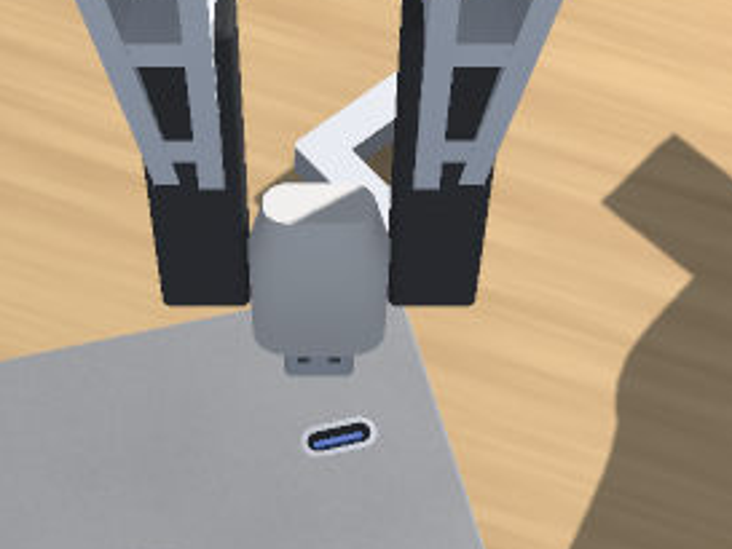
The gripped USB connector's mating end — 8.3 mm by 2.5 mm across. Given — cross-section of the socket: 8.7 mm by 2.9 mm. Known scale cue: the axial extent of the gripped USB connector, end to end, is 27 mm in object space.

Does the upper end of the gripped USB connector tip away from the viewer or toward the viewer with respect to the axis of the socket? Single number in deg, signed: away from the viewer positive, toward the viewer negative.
13
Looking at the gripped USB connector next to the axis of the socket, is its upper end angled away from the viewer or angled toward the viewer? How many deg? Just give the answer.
13° away
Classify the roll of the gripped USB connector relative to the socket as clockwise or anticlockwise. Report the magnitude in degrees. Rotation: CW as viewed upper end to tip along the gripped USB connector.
16° clockwise
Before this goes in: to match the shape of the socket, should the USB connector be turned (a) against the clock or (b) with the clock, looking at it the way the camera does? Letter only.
a
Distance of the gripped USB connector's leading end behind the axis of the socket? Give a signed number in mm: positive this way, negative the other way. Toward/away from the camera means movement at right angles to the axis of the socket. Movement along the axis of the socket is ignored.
0.3
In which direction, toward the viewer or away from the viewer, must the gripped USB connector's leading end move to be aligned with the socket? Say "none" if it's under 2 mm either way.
none
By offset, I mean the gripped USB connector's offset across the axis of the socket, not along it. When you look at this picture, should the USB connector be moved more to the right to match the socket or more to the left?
right
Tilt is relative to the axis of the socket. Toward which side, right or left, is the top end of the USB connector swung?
left
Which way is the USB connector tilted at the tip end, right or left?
Right
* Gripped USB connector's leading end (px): (319, 369)
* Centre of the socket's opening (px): (339, 437)
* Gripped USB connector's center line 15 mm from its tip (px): (319, 285)
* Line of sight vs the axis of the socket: 23°
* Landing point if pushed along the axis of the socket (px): (309, 429)
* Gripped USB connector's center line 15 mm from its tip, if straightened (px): (328, 311)
